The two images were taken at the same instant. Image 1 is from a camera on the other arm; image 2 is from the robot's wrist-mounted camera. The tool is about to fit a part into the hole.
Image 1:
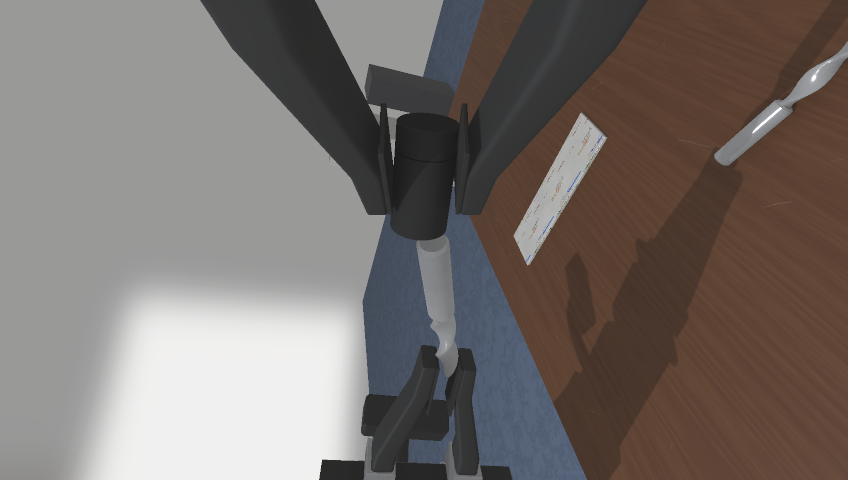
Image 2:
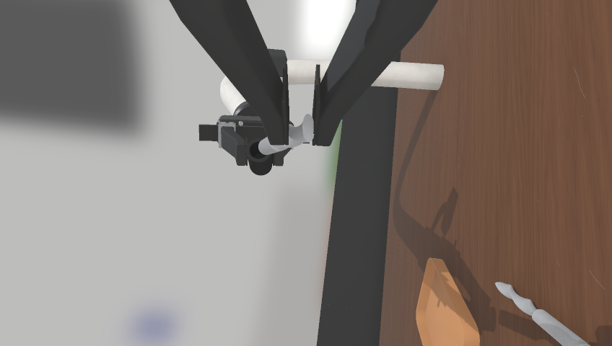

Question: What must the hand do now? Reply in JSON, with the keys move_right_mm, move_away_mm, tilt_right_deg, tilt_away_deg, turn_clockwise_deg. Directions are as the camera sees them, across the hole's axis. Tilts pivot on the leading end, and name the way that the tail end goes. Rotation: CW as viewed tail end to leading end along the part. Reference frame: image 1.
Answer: {"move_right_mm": -5.7, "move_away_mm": -0.3, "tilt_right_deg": -10, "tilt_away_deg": -18, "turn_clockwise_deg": 0}
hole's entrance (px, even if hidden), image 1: [418, 225]
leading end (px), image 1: [432, 241]
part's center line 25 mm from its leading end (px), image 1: [437, 281]
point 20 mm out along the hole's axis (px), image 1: [413, 271]
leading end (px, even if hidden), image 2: [266, 146]
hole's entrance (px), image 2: [258, 150]
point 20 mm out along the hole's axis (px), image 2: [257, 140]
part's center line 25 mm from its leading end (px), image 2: [272, 144]
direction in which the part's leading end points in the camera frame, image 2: [-0.29, -0.01, 0.96]
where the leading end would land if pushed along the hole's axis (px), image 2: [266, 149]
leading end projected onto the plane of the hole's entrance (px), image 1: [434, 226]
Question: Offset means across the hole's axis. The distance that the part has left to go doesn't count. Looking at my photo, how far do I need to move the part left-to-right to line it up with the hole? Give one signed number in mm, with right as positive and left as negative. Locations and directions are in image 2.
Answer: -5.7 mm
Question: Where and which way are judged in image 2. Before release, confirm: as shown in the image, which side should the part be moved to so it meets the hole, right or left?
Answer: Left
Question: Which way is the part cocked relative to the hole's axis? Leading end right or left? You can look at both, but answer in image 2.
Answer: left
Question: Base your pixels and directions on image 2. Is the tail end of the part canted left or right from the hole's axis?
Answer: right
